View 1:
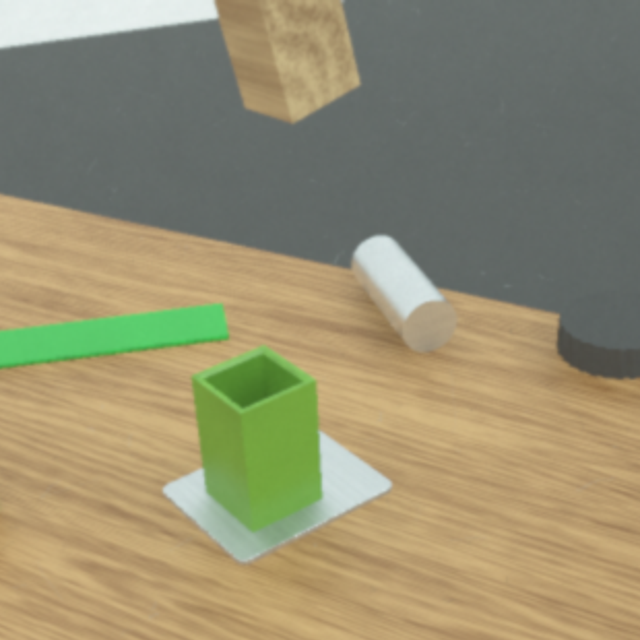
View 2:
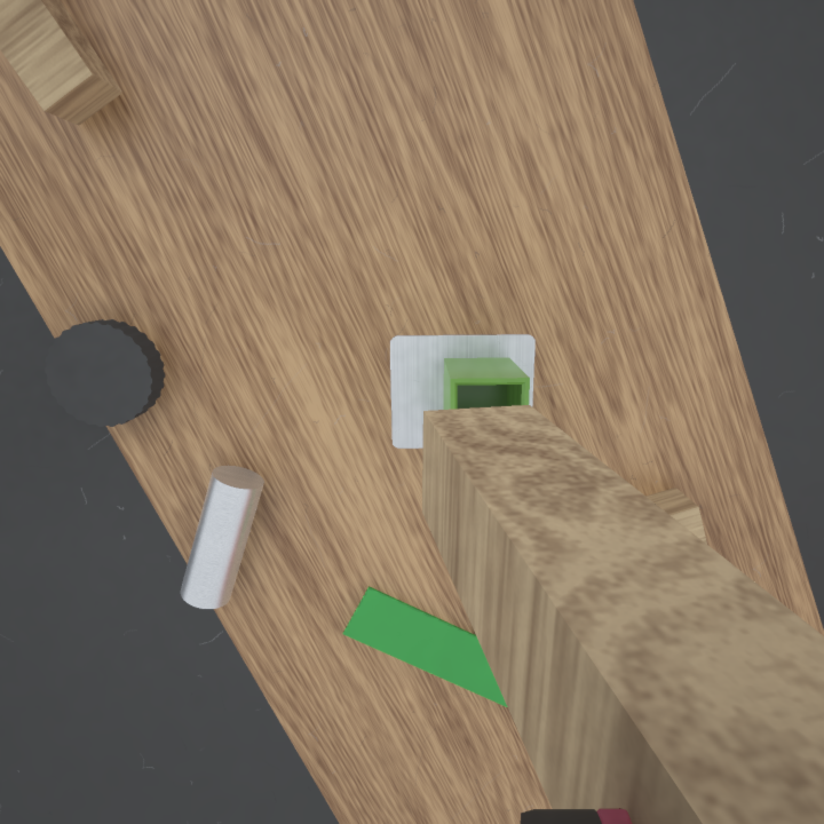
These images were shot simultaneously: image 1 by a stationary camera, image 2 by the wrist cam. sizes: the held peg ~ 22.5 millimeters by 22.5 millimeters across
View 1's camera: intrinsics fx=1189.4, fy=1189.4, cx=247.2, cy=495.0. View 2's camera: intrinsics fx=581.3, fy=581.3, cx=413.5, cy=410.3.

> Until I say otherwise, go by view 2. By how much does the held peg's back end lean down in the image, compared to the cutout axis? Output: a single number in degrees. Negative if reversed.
4
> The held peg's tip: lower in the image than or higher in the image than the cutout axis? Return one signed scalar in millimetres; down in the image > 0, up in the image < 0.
-14
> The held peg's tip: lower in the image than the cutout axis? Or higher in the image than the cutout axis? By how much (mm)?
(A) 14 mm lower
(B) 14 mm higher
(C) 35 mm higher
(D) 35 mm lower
B
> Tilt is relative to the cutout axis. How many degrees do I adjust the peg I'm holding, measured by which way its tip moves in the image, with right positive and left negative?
11°
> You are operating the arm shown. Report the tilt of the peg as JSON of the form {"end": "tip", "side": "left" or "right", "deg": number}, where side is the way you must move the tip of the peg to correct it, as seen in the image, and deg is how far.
{"end": "tip", "side": "right", "deg": 11}
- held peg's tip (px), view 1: (301, 96)
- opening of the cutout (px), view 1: (253, 377)
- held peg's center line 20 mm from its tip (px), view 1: (282, 22)
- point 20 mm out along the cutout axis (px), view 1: (247, 321)
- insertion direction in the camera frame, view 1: [0.08, 0.79, 0.61]
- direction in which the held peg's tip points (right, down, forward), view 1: [0.28, 0.73, 0.62]
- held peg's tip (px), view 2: (475, 459)
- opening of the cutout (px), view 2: (489, 416)
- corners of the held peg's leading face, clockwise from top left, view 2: (423, 410), (529, 405), (522, 503), (422, 511)
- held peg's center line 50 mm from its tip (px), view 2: (588, 608)
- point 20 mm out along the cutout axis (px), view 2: (496, 432)
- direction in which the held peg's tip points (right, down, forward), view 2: [-0.19, -0.31, 0.93]
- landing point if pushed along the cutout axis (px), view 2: (449, 378)
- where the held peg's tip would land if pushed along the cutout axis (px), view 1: (316, 379)
